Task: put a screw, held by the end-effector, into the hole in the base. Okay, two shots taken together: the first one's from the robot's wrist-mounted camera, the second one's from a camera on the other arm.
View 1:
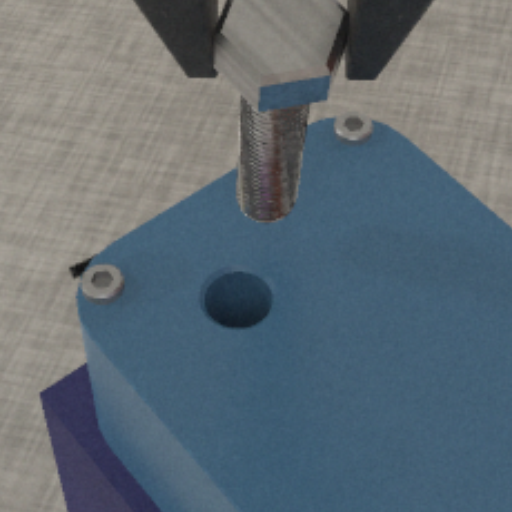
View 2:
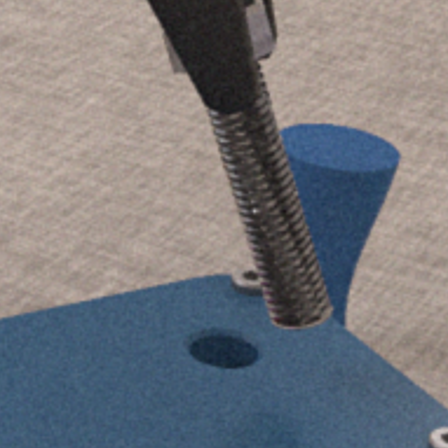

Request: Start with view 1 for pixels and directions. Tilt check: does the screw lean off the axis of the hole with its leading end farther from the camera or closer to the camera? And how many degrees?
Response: Farther, 17°
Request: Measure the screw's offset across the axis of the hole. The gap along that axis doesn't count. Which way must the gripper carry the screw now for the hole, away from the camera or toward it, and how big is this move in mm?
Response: Toward the camera, 9.7 mm.
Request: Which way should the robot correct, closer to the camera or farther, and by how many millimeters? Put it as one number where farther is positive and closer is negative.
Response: -9.7 mm
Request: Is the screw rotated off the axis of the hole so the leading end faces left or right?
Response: Left
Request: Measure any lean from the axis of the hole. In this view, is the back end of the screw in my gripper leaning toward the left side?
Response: No
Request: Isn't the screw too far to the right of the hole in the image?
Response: Yes
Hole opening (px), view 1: (238, 296)
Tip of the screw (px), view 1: (266, 196)
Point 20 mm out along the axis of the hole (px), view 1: (235, 199)
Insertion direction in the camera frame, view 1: [-0.03, 0.68, 0.73]
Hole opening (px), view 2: (224, 347)
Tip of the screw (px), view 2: (301, 315)
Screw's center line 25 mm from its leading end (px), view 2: (250, 145)
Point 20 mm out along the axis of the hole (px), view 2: (229, 214)
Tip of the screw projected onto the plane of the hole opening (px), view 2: (298, 373)
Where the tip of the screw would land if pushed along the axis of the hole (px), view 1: (266, 236)
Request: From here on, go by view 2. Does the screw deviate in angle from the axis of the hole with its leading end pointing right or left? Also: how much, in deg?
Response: Right, 17°
